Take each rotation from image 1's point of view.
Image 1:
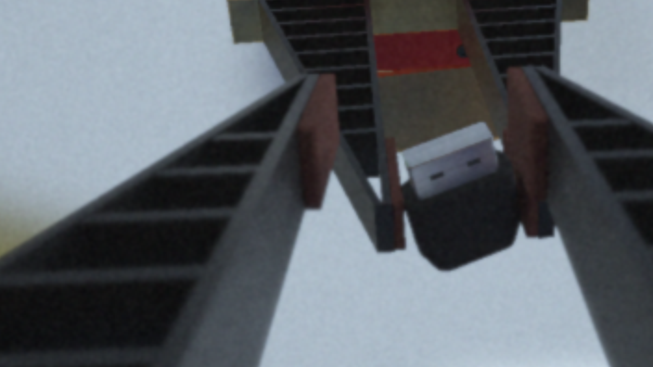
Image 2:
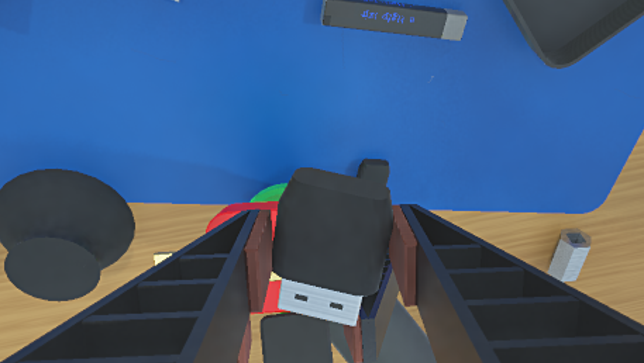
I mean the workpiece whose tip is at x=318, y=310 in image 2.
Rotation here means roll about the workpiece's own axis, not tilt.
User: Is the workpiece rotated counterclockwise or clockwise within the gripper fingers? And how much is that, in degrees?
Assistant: counterclockwise, 11.6°
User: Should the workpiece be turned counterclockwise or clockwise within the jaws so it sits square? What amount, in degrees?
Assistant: clockwise, 11.6°
